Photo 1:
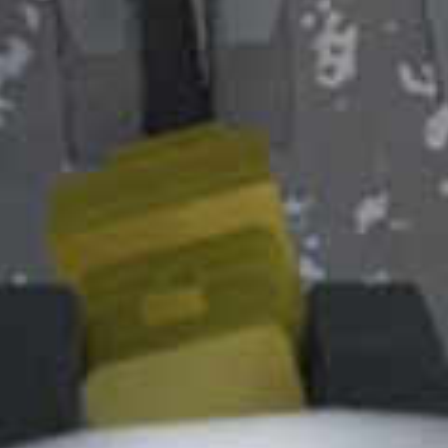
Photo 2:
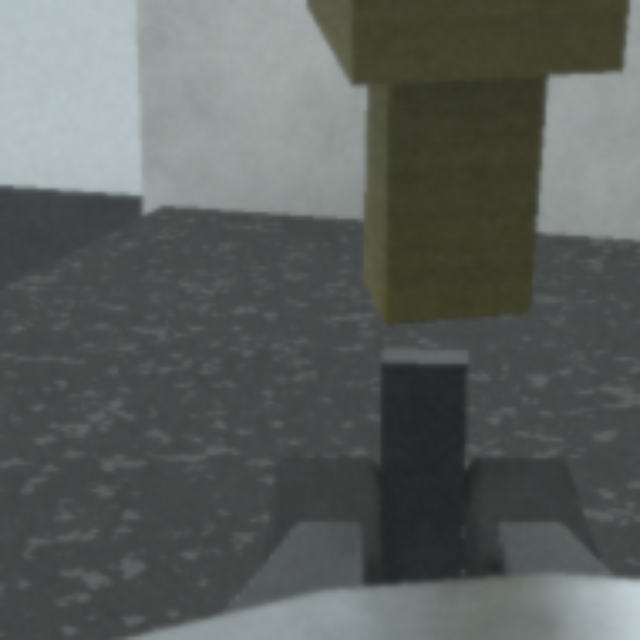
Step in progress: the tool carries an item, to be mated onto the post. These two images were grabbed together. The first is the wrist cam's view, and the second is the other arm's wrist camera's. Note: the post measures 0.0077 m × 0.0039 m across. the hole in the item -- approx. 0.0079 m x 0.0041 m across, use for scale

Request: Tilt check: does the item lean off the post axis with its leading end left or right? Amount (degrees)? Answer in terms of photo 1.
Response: 0°
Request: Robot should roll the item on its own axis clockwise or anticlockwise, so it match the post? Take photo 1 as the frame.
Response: clockwise
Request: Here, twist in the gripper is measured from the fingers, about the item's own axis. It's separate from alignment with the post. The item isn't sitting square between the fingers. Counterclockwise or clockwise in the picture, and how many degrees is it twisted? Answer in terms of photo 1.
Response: Counterclockwise, 15°
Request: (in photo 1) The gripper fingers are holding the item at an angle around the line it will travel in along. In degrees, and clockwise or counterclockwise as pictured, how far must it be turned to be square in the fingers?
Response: 15 degrees, clockwise
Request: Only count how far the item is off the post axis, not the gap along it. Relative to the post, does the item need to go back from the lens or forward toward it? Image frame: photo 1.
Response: Back from the lens, 7.3 mm.
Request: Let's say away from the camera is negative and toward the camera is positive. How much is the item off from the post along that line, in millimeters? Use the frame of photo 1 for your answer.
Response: +7.3 mm
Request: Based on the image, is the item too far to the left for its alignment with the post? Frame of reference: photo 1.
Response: Yes
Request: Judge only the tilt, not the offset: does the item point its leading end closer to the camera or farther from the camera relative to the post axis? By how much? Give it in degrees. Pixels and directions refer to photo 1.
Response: 11° farther
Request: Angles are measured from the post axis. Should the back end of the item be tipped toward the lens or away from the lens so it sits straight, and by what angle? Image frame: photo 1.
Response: Away from the lens, 11°
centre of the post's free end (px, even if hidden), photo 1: (187, 194)
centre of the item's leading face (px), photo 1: (175, 172)
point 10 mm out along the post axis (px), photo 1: (192, 240)
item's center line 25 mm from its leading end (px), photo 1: (183, 253)
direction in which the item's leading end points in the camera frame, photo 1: [-0.01, -0.28, 0.96]
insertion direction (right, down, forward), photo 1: [-0.04, -0.46, 0.89]
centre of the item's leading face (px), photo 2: (445, 296)
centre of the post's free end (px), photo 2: (424, 356)
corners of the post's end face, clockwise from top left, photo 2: (383, 348), (467, 350), (467, 364), (381, 362)
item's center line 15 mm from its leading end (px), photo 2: (453, 129)
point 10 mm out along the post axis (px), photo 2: (426, 248)
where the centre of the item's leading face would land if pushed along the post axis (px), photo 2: (443, 382)
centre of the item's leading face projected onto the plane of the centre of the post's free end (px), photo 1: (171, 139)
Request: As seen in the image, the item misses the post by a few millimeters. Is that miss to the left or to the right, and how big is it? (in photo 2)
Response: To the right, 1.7 mm
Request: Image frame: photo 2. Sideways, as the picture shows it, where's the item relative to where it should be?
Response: Too far right
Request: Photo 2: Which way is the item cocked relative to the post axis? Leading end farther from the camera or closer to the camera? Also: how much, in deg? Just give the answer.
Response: 11° farther
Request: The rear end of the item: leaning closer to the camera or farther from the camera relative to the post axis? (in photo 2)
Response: closer
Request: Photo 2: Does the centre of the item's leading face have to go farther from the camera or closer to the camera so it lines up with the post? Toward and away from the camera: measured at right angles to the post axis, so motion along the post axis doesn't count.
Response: farther
